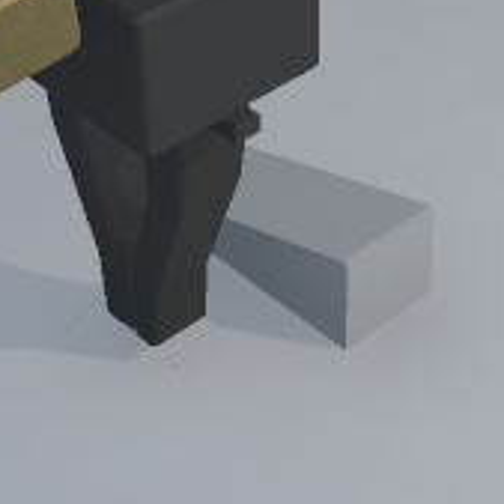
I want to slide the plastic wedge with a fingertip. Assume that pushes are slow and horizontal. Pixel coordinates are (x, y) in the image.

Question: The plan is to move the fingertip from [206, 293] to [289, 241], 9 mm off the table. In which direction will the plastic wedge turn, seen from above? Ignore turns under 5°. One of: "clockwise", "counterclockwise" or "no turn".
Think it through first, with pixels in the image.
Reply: In the image, it goes mostly right.
The center of mass is at [299, 230]. Projected to the push's height, it's at [299, 235].
The push's line passes through the center of mass.
Pushing right, through the center of mass, slides it with almost no turn.
Answer: no turn
